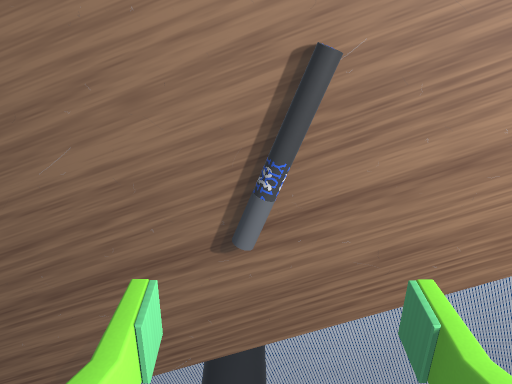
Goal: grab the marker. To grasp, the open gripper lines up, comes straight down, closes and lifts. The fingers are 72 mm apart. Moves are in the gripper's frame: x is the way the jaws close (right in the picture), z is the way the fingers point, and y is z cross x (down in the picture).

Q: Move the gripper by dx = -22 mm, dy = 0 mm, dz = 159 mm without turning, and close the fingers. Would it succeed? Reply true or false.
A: false

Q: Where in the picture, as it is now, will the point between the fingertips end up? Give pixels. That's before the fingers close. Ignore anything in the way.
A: (229, 138)

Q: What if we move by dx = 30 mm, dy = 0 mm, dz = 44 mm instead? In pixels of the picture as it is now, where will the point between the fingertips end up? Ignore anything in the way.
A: (352, 232)

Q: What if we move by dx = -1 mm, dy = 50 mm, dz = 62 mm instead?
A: (267, 304)

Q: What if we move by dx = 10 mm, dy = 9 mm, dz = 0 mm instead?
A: (314, 329)

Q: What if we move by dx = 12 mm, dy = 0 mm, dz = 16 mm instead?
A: (315, 274)
